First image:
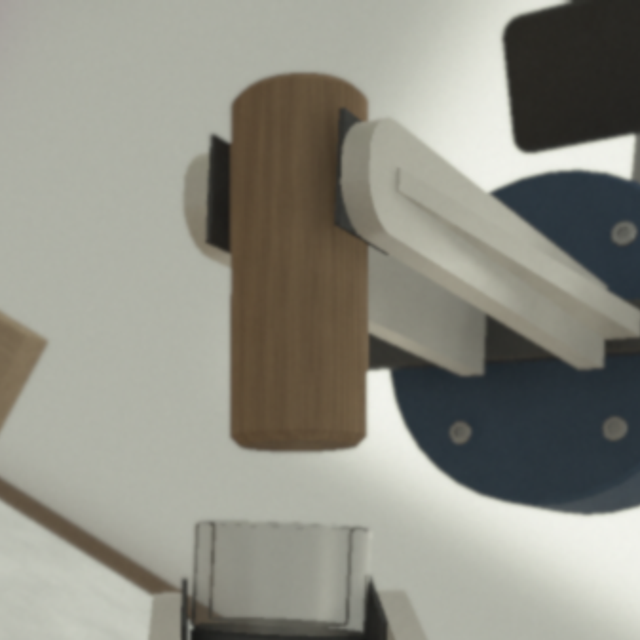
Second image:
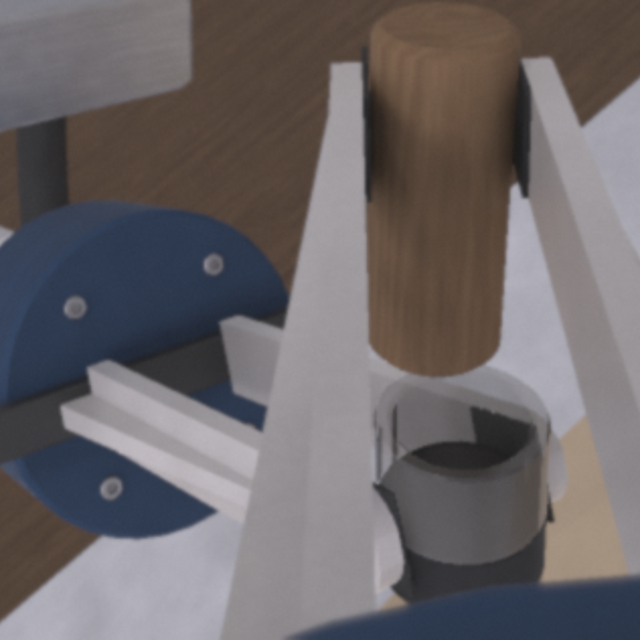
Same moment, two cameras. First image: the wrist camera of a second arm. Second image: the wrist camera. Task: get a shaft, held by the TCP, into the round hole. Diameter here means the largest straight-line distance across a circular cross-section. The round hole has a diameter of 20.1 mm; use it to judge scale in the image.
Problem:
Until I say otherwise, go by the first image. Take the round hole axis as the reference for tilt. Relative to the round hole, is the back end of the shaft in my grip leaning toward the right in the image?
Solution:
No
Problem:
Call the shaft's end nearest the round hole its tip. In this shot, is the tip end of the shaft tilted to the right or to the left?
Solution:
It's tilted to the right.
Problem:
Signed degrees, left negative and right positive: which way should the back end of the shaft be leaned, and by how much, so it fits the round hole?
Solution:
+2.2°
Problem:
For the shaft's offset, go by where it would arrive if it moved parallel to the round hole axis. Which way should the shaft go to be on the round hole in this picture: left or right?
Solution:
left
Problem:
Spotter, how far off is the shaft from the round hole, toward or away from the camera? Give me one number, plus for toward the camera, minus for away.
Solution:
+4.7 mm
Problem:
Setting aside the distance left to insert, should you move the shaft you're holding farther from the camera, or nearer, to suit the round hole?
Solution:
Farther
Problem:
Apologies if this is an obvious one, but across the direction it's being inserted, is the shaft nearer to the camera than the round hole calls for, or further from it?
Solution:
nearer
